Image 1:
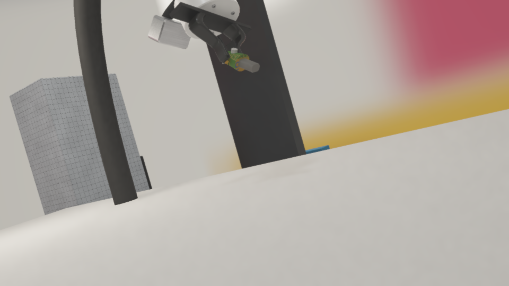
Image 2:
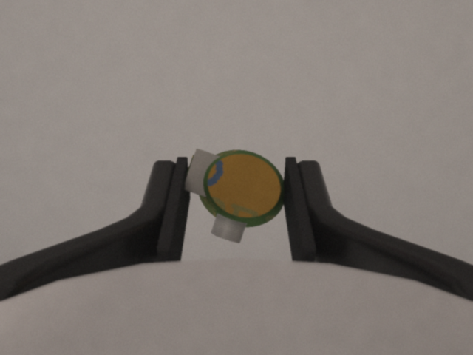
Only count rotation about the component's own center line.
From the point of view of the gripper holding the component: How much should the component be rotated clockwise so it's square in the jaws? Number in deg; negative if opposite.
-19
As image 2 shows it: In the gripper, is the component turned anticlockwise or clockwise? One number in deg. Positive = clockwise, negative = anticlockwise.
19
